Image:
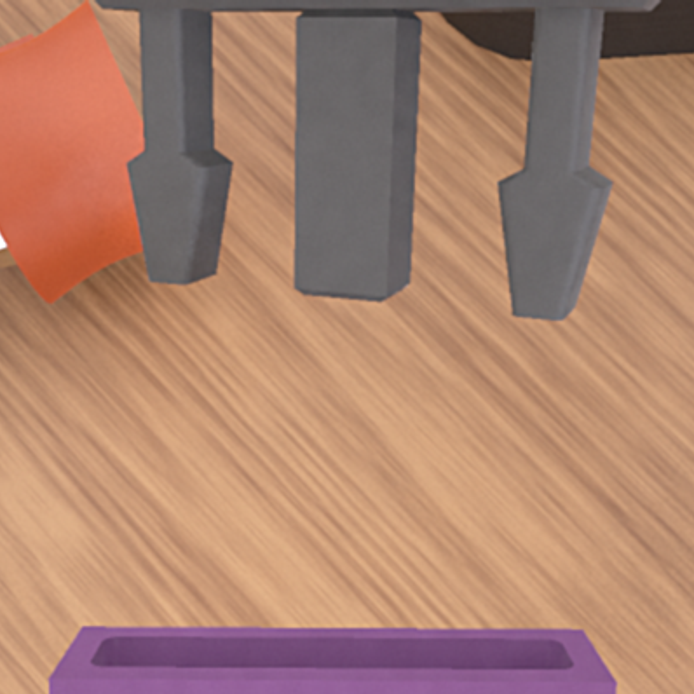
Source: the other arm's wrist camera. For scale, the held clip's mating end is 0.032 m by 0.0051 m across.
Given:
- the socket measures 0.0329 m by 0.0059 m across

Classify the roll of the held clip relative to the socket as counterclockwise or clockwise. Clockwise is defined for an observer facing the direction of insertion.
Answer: Clockwise
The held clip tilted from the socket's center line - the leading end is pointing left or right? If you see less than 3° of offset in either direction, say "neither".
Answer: neither
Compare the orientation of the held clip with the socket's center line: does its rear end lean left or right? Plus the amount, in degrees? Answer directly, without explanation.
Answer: Right, 1.0°
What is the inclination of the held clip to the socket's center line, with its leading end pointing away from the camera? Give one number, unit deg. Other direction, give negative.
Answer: 8.7
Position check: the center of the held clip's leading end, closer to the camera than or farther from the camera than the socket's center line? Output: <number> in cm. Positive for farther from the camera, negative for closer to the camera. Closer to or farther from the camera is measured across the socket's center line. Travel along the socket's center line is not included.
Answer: 0.20
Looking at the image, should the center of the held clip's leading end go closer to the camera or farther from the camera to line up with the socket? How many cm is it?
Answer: Closer, 0.20 cm
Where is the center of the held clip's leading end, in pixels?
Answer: (352, 293)
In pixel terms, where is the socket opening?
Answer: (331, 652)
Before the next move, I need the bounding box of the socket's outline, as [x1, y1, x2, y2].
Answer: [87, 636, 577, 669]
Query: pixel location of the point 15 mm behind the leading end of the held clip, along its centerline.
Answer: (359, 53)
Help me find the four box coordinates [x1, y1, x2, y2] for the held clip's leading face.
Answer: [145, 269, 577, 321]
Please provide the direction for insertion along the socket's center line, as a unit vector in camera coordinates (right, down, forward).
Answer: [0.00, 0.98, 0.20]
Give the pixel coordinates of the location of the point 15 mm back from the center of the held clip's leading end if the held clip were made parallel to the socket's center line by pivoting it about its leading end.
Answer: (354, 56)
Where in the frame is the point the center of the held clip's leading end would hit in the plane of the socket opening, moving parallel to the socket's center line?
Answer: (350, 642)
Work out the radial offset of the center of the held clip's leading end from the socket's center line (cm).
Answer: 0.24 cm
